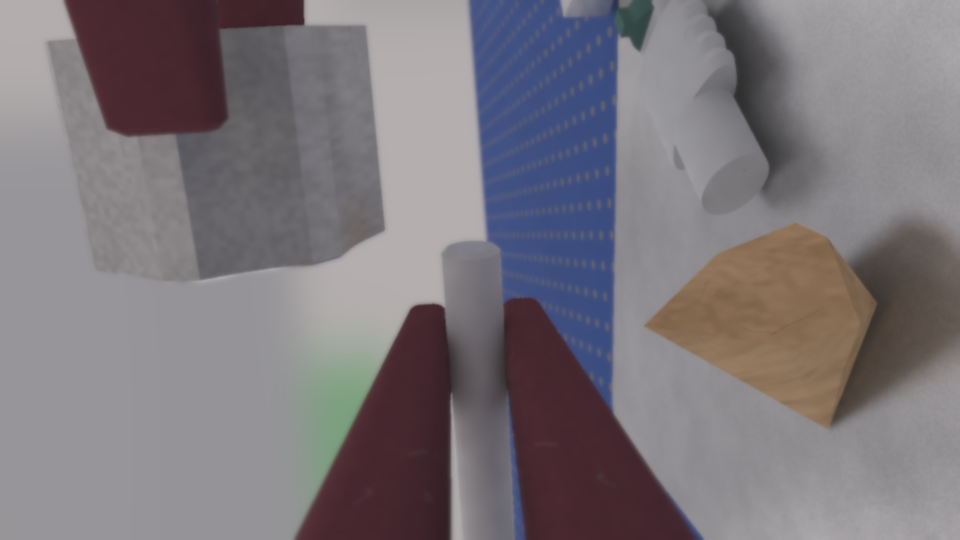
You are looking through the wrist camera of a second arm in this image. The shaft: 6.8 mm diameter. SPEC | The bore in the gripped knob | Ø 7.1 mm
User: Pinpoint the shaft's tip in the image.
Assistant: (470, 246)
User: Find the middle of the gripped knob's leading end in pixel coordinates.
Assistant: (245, 240)
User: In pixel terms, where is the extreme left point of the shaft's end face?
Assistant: (446, 249)
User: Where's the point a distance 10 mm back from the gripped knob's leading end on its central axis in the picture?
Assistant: (233, 155)
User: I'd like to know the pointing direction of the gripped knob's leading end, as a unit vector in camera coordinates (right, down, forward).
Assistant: [0.06, 0.96, 0.29]
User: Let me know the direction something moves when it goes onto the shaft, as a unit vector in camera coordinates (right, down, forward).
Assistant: [0.06, 0.96, 0.29]
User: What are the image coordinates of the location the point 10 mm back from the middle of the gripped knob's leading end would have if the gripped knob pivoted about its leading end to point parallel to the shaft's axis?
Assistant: (233, 155)
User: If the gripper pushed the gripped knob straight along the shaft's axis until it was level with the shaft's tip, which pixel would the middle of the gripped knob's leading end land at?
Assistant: (247, 252)
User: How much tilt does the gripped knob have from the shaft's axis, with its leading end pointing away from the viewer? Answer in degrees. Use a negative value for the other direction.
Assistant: 0.0
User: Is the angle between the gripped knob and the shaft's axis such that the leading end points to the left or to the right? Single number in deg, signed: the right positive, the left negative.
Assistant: 0.0
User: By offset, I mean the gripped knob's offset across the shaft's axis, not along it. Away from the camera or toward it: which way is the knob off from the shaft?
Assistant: away
